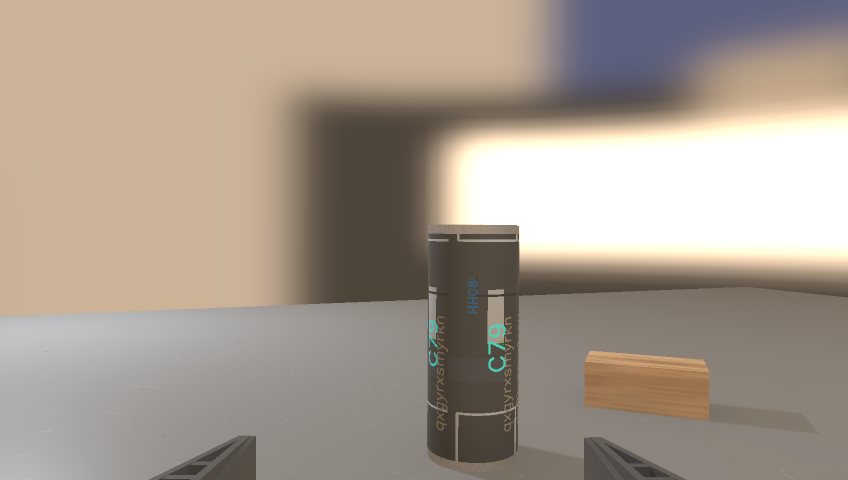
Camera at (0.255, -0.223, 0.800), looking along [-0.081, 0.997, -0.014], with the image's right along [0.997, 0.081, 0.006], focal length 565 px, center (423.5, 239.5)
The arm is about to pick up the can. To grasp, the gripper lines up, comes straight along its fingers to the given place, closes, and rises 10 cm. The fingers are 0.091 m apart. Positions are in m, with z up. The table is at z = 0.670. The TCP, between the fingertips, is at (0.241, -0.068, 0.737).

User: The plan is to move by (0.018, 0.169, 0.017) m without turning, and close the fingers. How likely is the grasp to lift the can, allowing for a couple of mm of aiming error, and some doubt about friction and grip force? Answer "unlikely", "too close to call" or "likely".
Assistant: likely

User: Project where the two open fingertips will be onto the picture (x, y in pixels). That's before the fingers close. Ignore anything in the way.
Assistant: (397, 311) and (556, 312)

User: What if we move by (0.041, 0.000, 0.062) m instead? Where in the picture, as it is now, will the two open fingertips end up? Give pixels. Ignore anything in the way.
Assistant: (404, 235) and (739, 237)

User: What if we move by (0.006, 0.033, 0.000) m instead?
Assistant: (311, 418) and (581, 419)

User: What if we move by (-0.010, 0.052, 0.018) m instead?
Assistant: (283, 353) and (528, 354)
